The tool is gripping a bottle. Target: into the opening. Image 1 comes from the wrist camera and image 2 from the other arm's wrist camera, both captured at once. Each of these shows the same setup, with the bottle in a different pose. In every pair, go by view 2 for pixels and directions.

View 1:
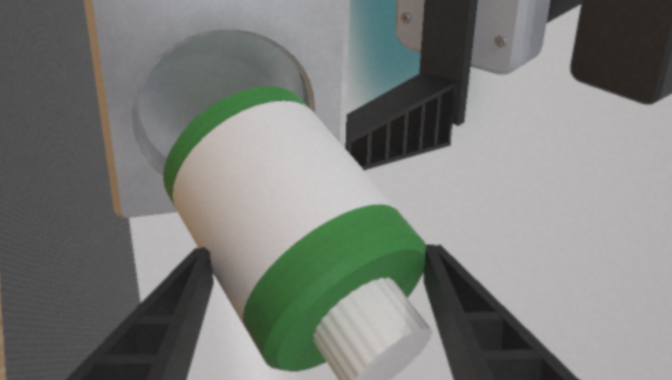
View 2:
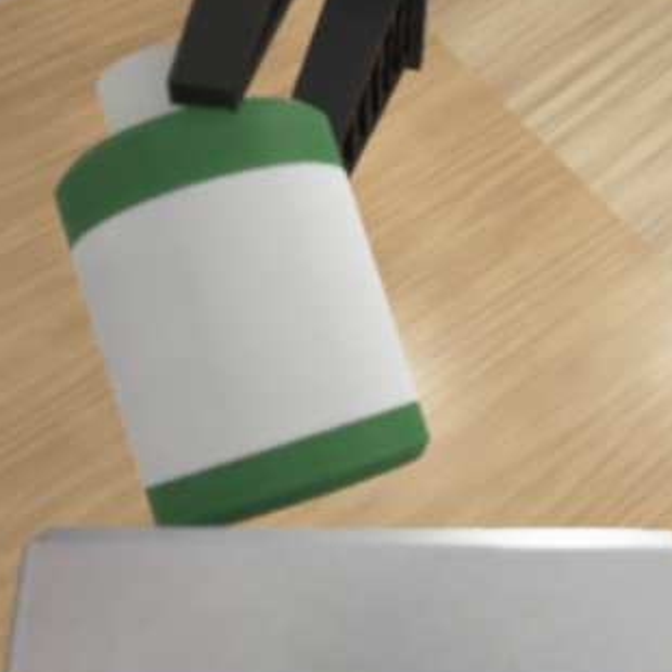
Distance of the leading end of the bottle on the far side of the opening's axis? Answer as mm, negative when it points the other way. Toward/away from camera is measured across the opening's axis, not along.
-0.8
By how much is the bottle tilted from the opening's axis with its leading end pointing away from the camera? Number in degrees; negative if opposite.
20
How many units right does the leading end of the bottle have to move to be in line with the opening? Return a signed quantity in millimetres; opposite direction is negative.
2.3
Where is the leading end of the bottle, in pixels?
(299, 495)
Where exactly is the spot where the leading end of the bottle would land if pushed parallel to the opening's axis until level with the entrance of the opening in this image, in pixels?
(296, 587)
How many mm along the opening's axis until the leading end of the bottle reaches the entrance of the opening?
12.7 mm

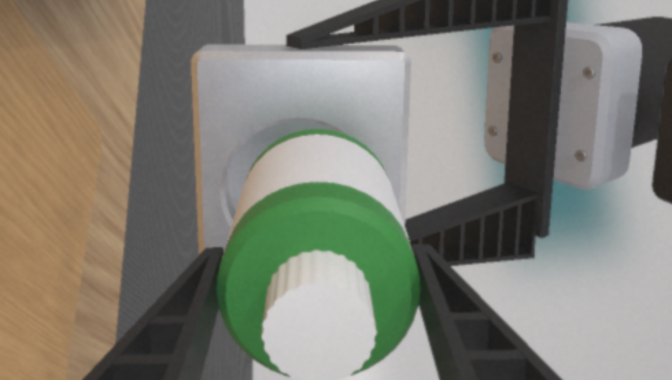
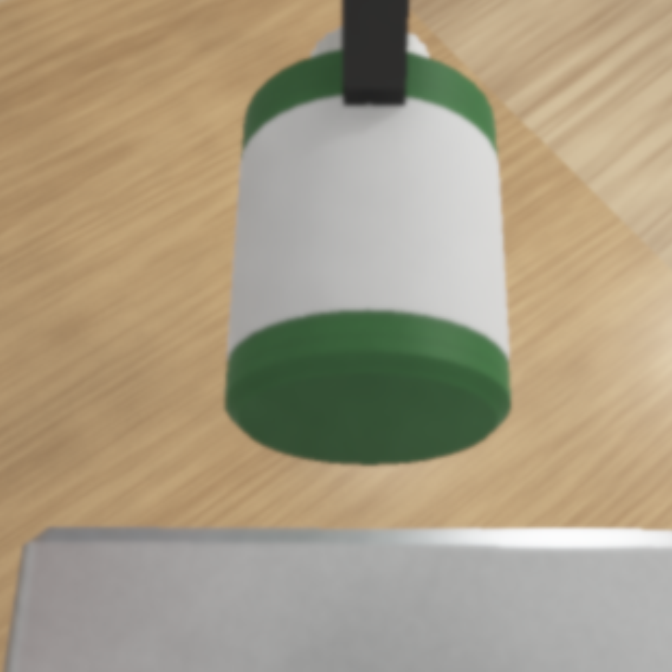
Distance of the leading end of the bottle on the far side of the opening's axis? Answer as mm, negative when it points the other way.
-6.0
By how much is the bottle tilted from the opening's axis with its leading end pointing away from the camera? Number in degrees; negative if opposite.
0
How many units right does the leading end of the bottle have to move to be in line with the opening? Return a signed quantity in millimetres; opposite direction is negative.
-6.9
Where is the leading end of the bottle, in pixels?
(367, 424)
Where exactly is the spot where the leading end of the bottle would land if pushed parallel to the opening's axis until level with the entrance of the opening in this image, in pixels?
(366, 579)
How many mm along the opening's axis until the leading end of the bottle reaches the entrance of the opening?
21.4 mm

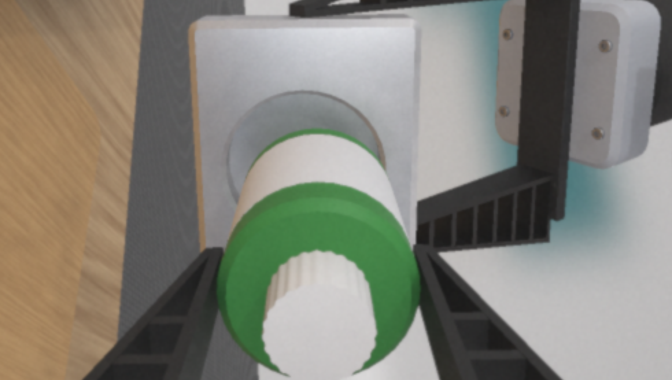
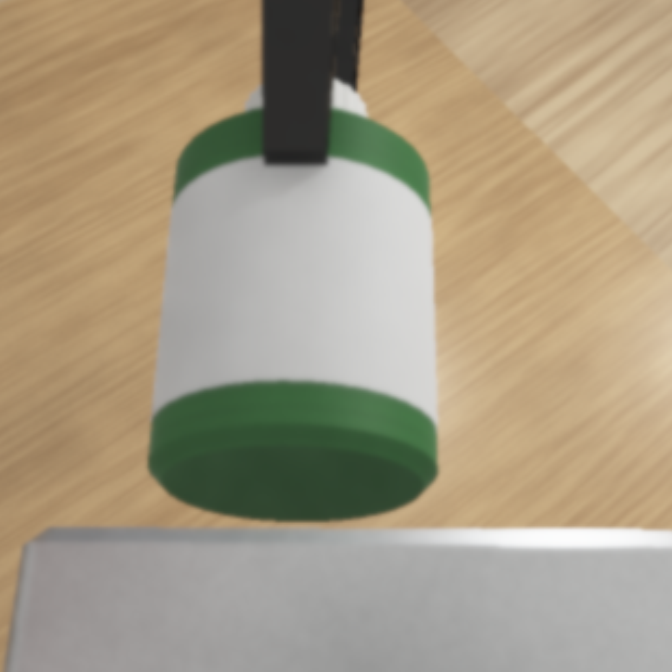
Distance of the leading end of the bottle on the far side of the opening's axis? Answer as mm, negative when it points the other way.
-3.5
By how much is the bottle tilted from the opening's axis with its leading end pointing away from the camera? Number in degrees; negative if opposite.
0
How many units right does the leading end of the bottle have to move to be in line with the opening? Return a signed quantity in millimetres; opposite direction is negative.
3.2
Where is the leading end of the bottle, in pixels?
(293, 488)
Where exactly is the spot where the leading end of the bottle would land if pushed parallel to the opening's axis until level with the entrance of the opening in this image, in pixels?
(289, 582)
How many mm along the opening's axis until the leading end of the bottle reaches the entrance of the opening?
12.8 mm

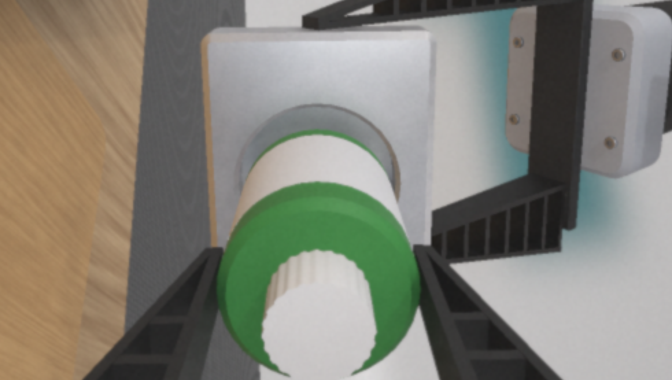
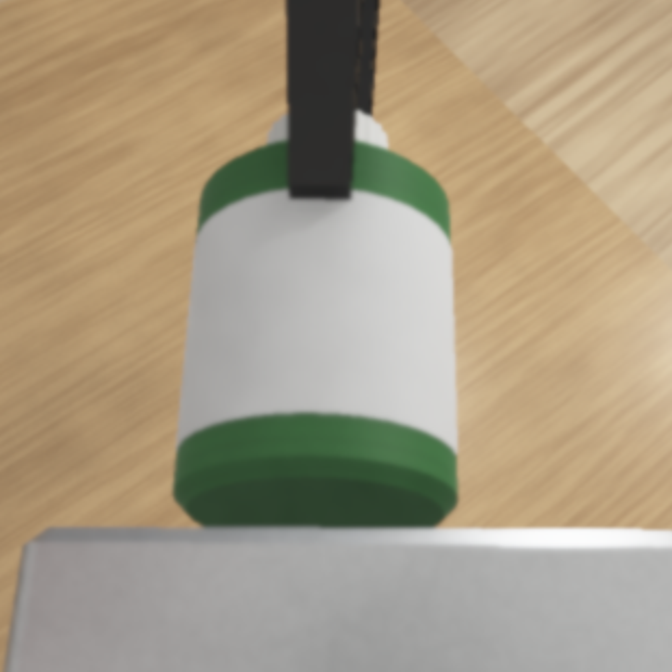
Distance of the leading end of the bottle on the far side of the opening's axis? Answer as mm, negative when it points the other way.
0.0
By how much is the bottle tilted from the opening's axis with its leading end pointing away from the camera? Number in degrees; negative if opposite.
0
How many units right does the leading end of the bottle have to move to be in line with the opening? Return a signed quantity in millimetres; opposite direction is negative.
0.0
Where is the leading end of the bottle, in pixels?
(315, 515)
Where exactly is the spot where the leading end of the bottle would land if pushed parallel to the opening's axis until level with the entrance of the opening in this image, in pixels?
(313, 588)
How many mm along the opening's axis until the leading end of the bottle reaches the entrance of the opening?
10.0 mm
